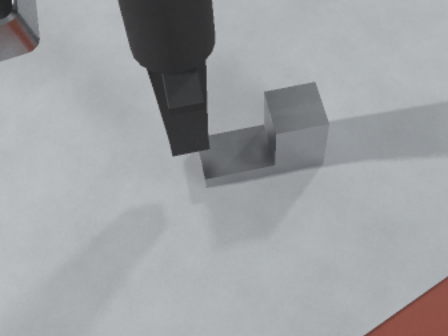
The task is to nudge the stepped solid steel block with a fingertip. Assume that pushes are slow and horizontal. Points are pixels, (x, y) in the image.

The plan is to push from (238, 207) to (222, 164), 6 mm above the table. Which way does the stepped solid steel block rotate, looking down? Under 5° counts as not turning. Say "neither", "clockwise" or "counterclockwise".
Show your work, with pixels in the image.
In the image, it goes mostly up.
The center of mass is at (279, 135). Projected to the push's height, it's at (279, 146).
The push's line passes left of the center of mass.
Pushing up, left of the center of mass, turns it clockwise.
Answer: clockwise
